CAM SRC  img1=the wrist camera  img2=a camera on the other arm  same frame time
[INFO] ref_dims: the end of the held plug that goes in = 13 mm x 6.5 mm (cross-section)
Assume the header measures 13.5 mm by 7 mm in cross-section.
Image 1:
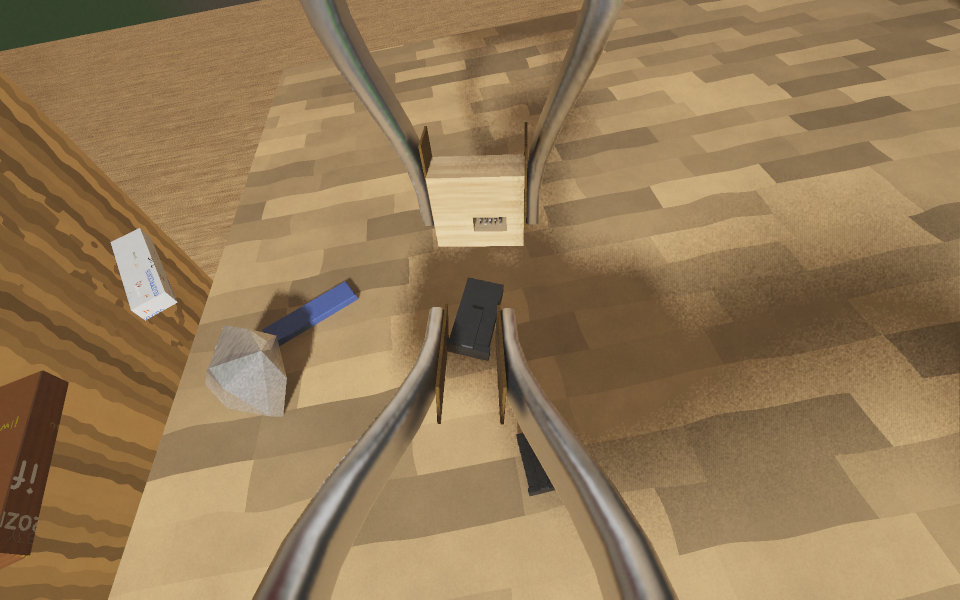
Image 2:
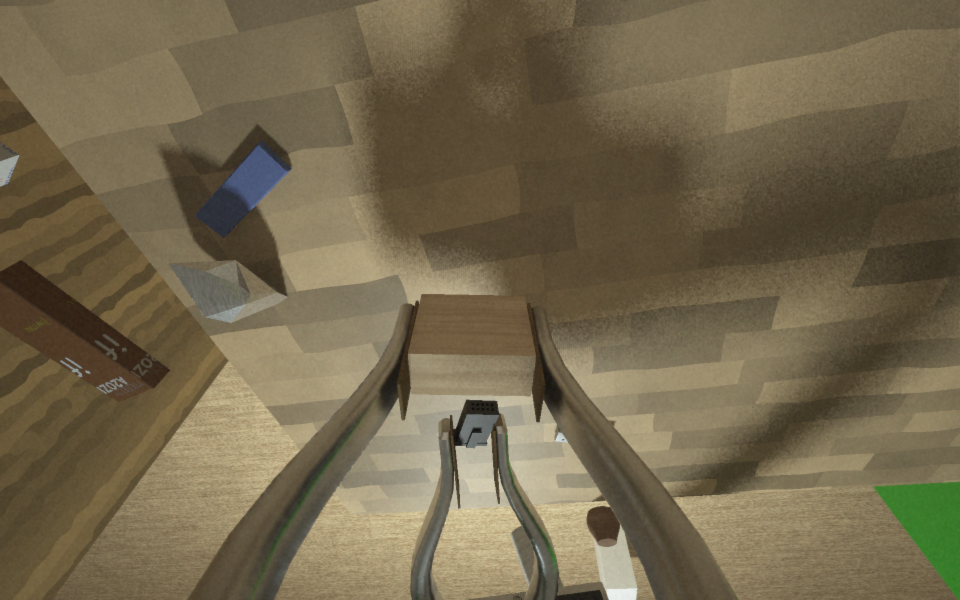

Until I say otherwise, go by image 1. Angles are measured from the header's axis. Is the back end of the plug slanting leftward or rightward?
It slants leftward.
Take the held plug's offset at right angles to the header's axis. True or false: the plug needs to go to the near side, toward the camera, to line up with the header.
True
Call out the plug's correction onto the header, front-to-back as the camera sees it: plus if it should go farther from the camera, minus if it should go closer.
-3 mm
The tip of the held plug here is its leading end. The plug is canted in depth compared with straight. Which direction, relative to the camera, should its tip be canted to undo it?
Away from the camera
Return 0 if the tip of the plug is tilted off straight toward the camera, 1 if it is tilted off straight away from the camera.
0
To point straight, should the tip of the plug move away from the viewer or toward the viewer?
away
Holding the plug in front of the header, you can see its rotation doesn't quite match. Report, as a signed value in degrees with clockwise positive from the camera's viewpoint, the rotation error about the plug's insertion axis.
+6 degrees
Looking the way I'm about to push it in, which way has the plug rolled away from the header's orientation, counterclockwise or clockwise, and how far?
Clockwise, 6°.
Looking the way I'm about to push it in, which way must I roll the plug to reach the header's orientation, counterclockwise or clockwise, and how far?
Counterclockwise, 6°.
